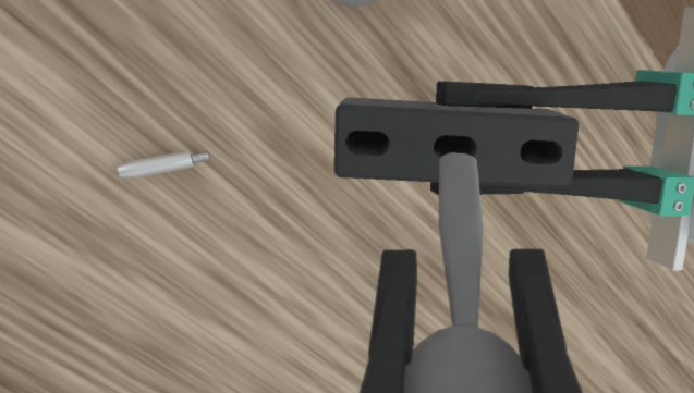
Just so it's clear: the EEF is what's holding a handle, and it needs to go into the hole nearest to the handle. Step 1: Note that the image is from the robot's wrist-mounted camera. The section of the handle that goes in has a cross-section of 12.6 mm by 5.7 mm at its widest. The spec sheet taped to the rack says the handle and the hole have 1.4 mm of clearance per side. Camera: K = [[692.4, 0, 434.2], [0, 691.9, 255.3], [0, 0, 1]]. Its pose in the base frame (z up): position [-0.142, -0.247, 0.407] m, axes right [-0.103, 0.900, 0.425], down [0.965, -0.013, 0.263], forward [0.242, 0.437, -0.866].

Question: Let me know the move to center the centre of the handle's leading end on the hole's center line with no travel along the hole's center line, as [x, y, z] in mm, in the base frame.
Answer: [-1.8, 0.1, 0.1]
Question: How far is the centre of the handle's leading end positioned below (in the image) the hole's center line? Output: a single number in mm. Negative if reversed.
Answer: +1.8
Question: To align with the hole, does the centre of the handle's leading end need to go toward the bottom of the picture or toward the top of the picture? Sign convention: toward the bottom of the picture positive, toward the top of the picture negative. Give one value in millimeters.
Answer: -1.8
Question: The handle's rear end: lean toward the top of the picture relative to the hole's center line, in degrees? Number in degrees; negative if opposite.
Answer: -16
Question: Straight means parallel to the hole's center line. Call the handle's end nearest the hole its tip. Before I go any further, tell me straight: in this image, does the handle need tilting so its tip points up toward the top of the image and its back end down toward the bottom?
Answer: No
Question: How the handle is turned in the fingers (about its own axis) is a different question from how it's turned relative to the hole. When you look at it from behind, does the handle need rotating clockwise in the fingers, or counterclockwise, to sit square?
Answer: counterclockwise
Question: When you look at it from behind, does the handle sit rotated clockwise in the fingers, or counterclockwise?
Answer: clockwise
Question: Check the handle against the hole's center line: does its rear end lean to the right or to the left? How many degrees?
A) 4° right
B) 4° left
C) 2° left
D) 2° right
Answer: B
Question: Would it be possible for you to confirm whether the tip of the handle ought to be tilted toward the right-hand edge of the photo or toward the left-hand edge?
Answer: It ought to be tilted toward the left-hand edge.
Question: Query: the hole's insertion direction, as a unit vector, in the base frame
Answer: [-0.03, 0.36, -0.93]
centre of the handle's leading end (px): [457, 157]
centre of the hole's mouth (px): [455, 147]
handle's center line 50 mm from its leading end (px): [461, 234]
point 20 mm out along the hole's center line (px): [461, 156]
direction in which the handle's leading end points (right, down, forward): [0.01, -0.54, 0.84]
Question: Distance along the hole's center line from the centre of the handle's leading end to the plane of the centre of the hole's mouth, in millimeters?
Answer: Unclear from nearly end-on: about 0 to 18 mm. A look from the side would settle it.
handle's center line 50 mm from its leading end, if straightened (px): [476, 185]
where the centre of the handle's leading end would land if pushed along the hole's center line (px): [454, 152]
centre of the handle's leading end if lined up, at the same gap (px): [458, 152]
